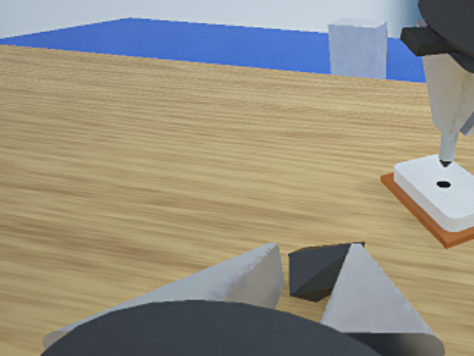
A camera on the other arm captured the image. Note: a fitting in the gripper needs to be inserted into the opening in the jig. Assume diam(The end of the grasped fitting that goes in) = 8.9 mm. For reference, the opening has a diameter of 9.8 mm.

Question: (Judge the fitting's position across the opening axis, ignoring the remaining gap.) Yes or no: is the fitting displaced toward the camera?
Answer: Yes
